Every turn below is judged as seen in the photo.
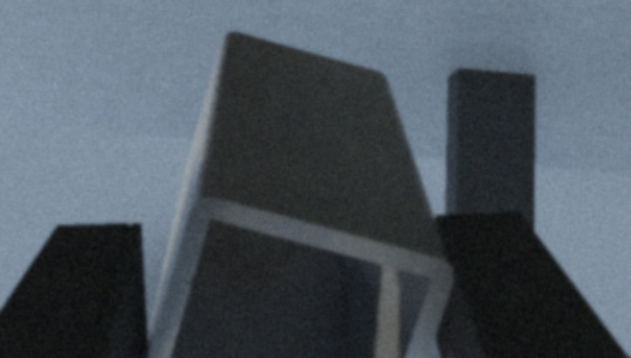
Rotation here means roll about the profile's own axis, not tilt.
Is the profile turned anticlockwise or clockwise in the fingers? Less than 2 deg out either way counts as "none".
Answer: clockwise
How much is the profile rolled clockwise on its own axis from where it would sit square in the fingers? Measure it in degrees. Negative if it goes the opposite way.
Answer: 18
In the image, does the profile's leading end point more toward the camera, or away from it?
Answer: away
